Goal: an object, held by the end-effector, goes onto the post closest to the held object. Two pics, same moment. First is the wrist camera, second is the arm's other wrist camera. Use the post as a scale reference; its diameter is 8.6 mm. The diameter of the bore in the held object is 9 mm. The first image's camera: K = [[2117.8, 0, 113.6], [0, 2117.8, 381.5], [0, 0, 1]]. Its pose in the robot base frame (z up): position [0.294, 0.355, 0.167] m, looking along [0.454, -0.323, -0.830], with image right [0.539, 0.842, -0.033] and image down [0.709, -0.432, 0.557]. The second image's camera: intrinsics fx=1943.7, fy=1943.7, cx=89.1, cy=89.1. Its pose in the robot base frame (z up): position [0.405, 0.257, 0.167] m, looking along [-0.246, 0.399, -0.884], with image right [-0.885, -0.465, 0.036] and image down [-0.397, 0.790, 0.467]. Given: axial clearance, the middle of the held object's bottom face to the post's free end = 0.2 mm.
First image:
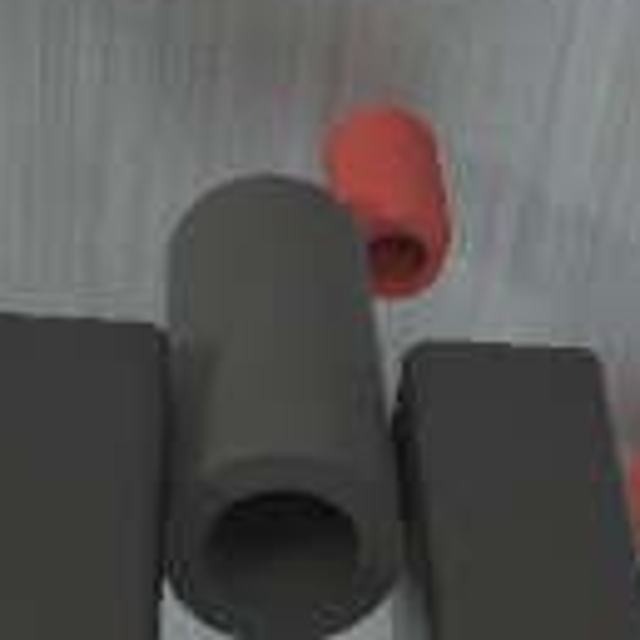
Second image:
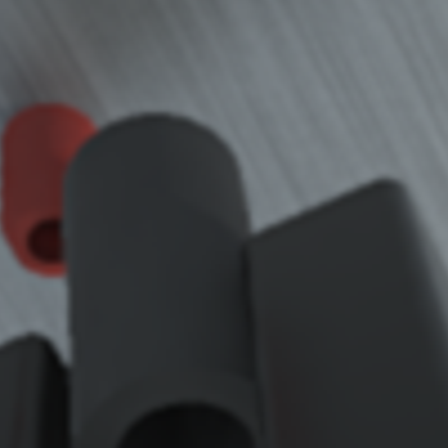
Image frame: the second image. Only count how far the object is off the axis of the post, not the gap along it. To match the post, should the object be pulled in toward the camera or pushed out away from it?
Pushed out
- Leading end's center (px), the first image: (266, 260)
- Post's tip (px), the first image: (395, 259)
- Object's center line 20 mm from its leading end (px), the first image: (275, 424)
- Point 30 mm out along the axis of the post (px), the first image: (434, 522)
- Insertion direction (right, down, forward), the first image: [0.03, -0.56, 0.83]
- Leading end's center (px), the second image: (152, 189)
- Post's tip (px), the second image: (53, 241)
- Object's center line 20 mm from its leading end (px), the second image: (171, 340)
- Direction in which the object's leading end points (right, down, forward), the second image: [-0.04, -0.47, 0.88]
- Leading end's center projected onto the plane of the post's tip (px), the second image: (152, 188)
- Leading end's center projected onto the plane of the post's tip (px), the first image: (266, 259)
